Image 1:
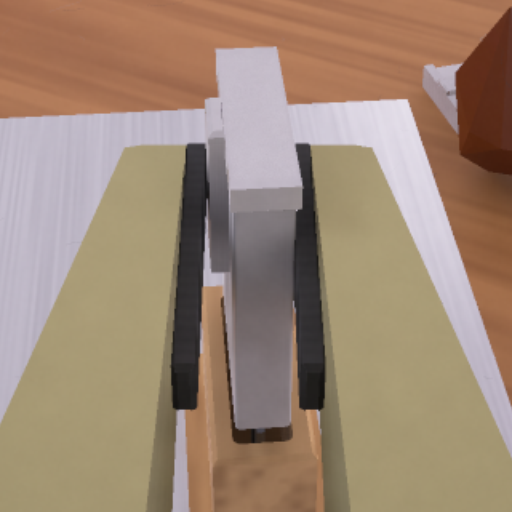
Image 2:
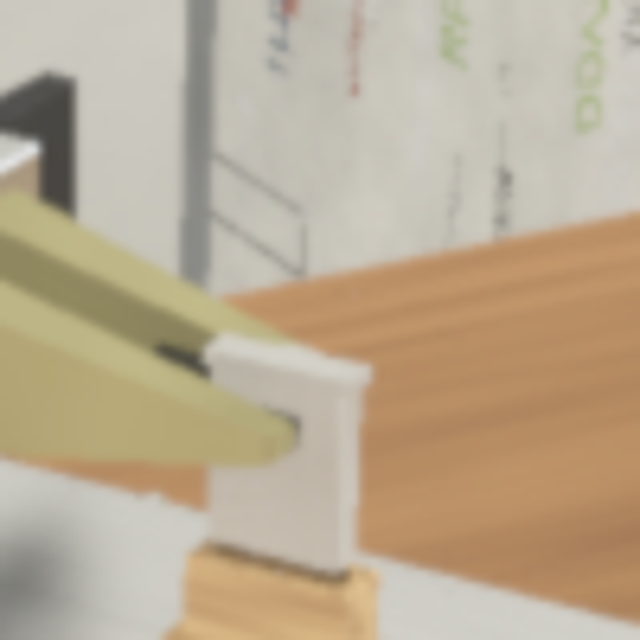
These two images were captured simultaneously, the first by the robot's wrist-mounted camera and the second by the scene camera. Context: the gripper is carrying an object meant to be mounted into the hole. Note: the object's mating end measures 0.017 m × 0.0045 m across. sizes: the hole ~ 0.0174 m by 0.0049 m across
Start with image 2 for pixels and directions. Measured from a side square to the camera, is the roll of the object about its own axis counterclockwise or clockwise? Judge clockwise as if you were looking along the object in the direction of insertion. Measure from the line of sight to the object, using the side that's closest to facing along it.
Clockwise

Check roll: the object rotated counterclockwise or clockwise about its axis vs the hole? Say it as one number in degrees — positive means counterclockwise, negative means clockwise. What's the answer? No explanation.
0

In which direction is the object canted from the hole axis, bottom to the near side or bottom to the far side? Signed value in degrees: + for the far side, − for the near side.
0

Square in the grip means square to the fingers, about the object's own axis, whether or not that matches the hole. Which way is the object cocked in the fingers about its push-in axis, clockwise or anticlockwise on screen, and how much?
anticlockwise, 4°

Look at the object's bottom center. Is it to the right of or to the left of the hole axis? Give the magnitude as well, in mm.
0 mm
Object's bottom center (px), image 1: x=254, y=353
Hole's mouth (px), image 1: x=254, y=363
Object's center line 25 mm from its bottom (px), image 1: x=255, y=113
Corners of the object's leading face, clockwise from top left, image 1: x=222, y=286, x=271, y=284, x=291, y=428, x=235, y=432
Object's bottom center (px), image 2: x=280, y=550
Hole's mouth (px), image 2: x=281, y=561
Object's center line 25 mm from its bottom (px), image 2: x=286, y=358
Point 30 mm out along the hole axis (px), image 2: x=289, y=330
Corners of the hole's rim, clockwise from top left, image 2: x=204, y=551, x=224, y=535, x=359, y=570, x=339, y=587
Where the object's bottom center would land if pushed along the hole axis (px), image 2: x=280, y=560
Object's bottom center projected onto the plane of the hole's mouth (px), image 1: x=254, y=364
